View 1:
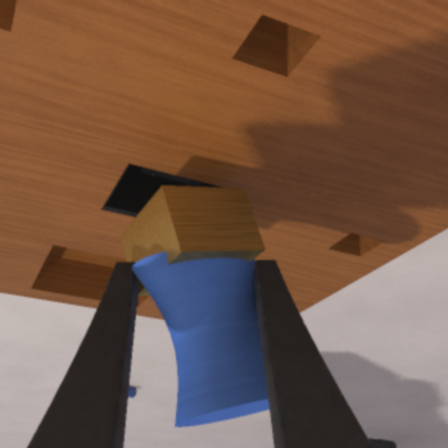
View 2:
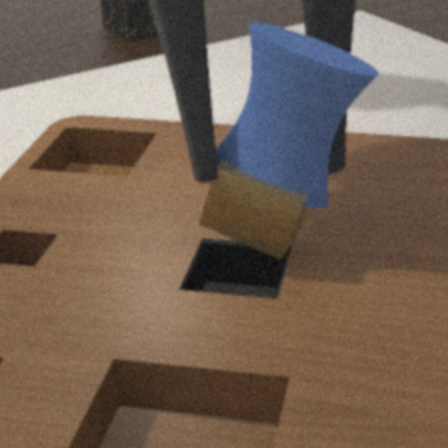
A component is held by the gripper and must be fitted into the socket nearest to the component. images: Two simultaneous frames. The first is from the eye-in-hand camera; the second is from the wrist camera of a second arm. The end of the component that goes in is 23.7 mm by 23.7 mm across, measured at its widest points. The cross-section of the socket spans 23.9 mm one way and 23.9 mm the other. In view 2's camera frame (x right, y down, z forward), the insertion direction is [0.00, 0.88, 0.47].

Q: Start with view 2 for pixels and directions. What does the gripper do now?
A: Swing the component's tail end 17.8 degrees to the left, pivoting on its tip. Roll it 7.1 degrees anticlockwise, as seen from its tail end. Move the component 4.3 mm to the left and 8.7 mm nearer to the camera. Then push it straight in.
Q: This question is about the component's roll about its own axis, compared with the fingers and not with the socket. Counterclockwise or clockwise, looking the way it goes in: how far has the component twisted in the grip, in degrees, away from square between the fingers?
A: clockwise, 30.4 degrees
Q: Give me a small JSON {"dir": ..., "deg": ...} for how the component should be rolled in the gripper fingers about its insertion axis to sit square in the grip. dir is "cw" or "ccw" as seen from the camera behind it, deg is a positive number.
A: {"dir": "ccw", "deg": 30.4}
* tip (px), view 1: [181, 211]
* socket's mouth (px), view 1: [160, 199]
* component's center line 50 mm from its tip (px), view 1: [239, 403]
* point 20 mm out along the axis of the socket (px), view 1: [156, 268]
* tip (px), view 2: [252, 225]
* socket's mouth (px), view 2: [237, 266]
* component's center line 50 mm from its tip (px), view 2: [311, 55]
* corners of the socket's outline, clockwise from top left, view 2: [204, 239], [289, 246], [274, 297], [182, 288]
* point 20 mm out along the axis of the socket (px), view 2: [235, 201]
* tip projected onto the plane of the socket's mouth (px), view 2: [253, 248]
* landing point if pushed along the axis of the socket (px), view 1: [182, 184]
